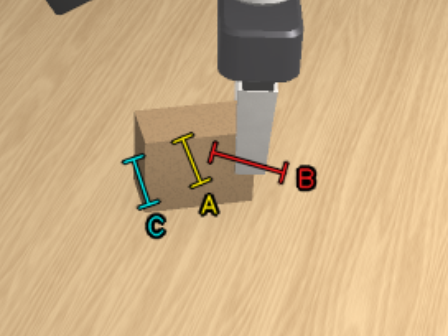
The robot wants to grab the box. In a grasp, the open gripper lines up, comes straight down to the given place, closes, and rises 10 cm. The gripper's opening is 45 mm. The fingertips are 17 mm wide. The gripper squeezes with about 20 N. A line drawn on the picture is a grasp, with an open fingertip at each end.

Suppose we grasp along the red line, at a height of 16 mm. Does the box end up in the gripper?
No.
